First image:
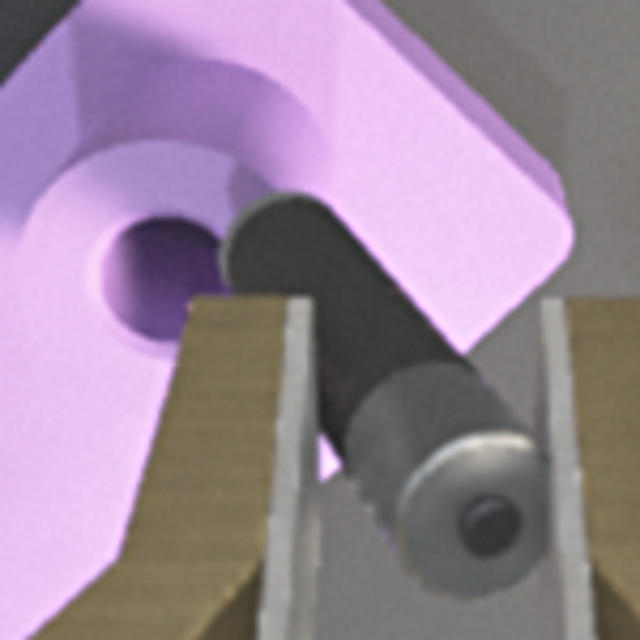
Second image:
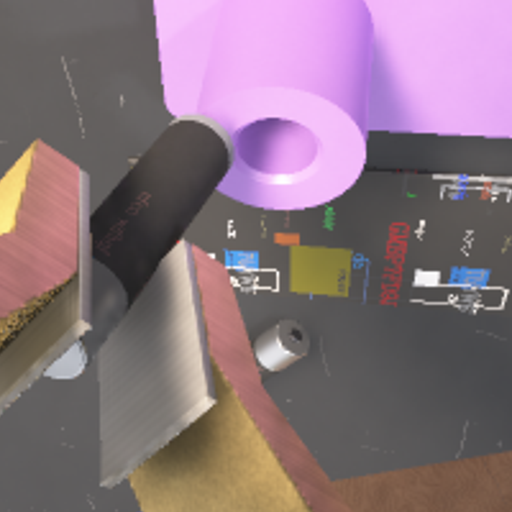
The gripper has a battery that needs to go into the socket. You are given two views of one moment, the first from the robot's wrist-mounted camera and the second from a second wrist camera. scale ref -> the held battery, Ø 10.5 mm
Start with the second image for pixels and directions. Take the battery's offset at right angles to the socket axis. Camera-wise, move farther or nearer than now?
Farther
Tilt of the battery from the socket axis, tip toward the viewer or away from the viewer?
Away
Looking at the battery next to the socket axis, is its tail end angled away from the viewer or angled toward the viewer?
Toward
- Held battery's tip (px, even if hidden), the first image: (283, 250)
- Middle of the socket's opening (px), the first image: (167, 284)
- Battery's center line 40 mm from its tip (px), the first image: (460, 487)
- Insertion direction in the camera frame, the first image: [0.00, -0.34, 0.94]
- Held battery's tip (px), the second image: (200, 145)
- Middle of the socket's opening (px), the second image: (275, 152)
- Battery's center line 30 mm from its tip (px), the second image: (102, 269)
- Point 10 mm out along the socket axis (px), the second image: (268, 204)
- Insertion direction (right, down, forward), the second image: [0.22, -0.78, 0.58]
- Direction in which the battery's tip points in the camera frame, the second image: [0.46, -0.57, 0.68]
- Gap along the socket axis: 3.5 mm
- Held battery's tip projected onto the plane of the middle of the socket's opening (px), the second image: (204, 128)
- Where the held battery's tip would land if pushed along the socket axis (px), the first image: (287, 235)
